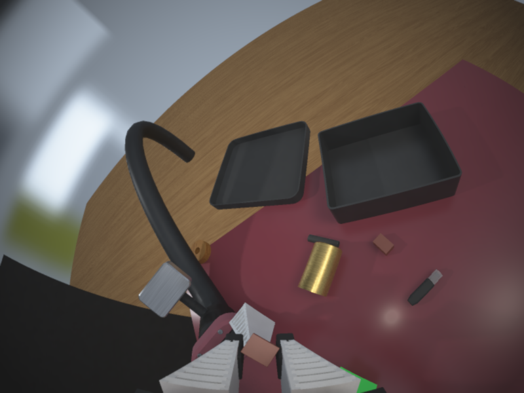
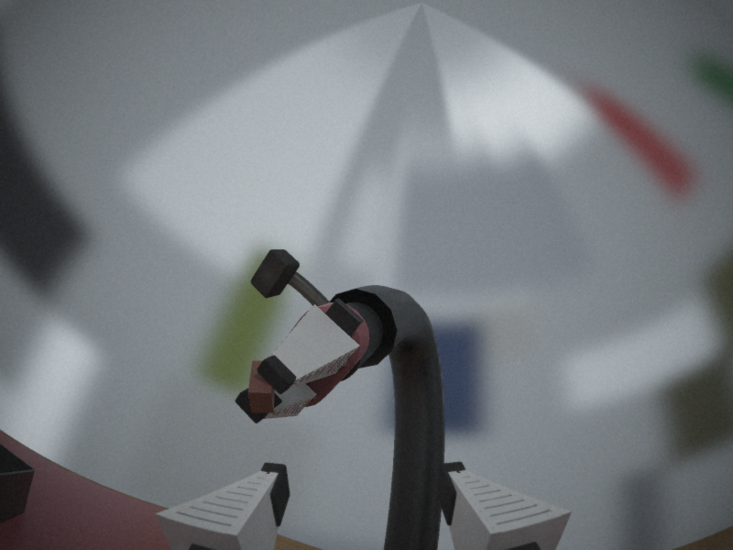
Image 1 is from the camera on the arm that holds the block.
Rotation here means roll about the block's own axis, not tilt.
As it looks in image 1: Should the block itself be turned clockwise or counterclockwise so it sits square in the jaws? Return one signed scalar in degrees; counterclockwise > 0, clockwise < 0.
32
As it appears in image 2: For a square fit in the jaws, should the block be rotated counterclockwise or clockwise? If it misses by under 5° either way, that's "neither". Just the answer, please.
clockwise
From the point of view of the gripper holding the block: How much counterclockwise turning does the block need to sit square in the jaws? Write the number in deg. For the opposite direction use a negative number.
32
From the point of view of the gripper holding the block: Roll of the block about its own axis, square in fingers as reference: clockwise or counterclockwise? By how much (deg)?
clockwise, 32°
